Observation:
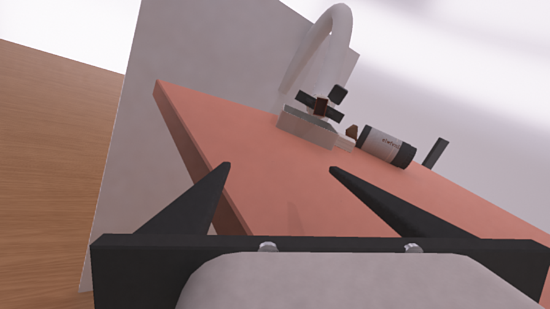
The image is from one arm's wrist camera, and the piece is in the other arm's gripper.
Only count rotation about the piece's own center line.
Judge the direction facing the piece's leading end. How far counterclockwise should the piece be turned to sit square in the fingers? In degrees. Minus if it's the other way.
-17

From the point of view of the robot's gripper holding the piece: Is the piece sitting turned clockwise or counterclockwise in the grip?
Clockwise
